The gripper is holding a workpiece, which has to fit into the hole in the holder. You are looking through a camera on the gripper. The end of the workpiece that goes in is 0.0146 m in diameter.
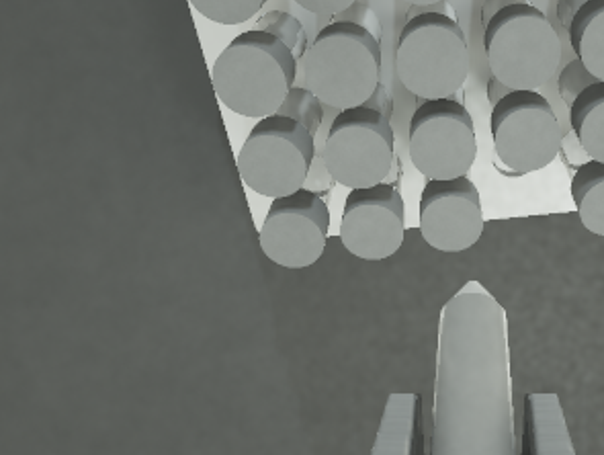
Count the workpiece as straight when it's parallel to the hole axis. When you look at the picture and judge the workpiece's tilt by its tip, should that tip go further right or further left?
The tip should go further left.

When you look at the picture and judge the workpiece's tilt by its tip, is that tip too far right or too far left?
The tip is too far right.

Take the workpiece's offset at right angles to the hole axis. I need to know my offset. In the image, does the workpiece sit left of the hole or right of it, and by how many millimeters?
Left of it, 17.9 mm
